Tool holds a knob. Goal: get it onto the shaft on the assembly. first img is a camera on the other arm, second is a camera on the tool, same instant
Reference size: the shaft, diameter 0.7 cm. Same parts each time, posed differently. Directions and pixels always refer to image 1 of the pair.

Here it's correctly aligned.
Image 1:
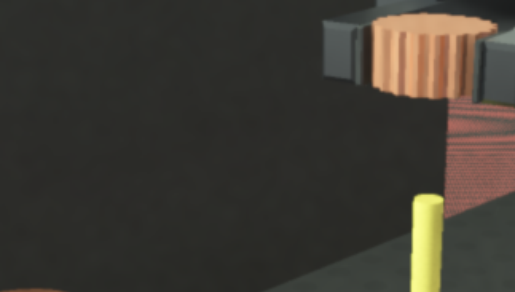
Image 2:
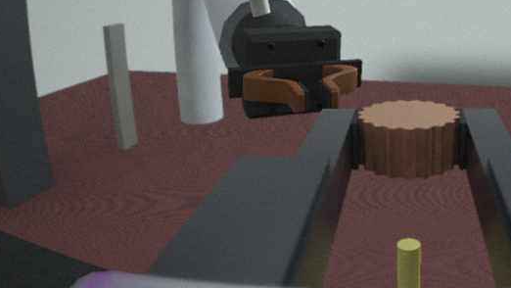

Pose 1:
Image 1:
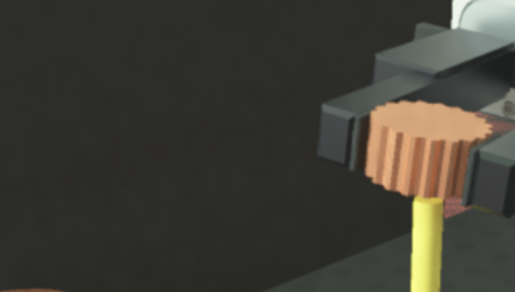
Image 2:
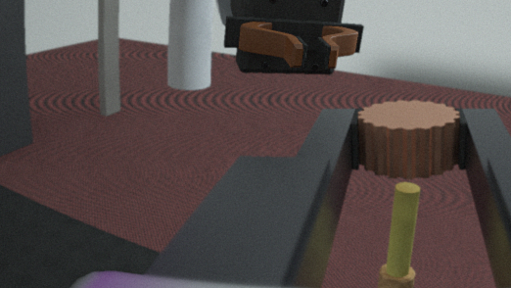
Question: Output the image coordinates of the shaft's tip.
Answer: (428, 199)

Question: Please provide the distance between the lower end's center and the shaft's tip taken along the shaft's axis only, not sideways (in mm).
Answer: 6.8 mm

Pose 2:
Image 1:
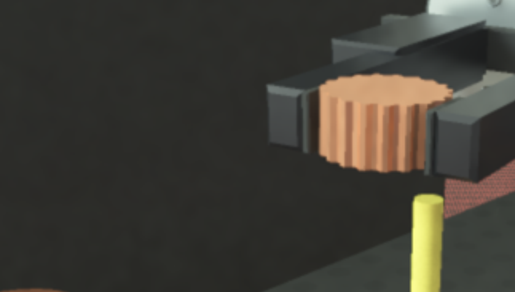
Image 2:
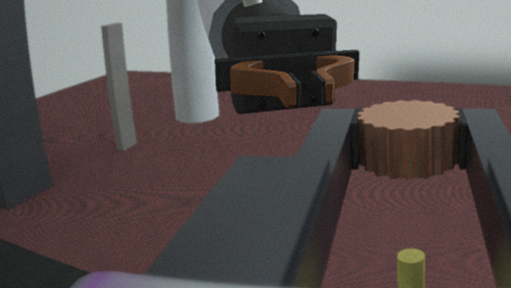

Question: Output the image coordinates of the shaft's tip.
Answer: (428, 199)

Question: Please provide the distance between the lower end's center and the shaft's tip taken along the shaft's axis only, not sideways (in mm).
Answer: 17.3 mm

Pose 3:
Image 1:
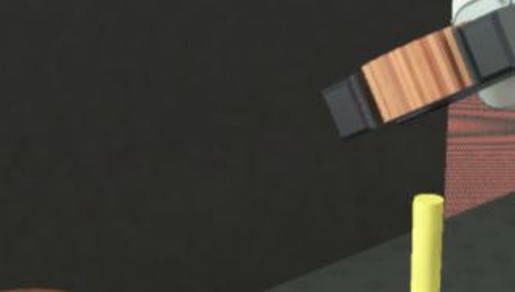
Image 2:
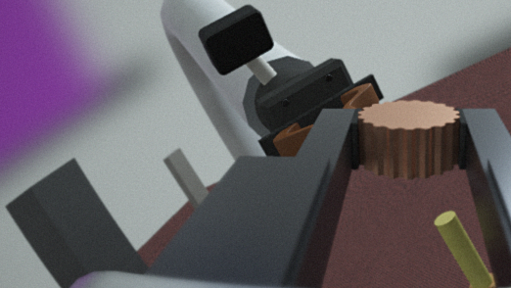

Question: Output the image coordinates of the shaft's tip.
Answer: (428, 199)

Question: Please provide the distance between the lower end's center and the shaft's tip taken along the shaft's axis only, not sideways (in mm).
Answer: 23.4 mm

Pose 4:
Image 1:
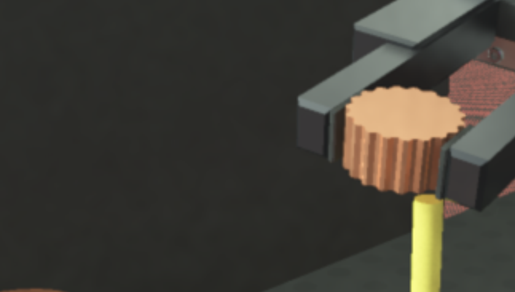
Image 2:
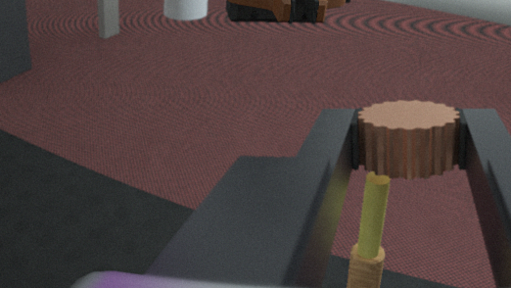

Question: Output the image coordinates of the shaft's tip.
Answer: (428, 199)

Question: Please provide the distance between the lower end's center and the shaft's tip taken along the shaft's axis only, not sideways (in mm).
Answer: 7.4 mm
